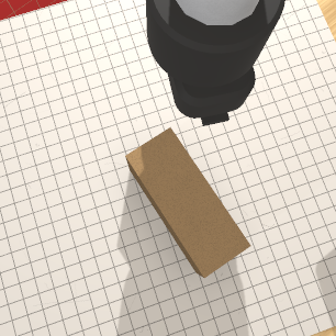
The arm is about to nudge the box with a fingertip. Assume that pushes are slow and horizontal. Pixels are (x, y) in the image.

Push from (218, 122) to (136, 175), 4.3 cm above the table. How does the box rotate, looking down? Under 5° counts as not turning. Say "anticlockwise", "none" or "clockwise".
anticlockwise
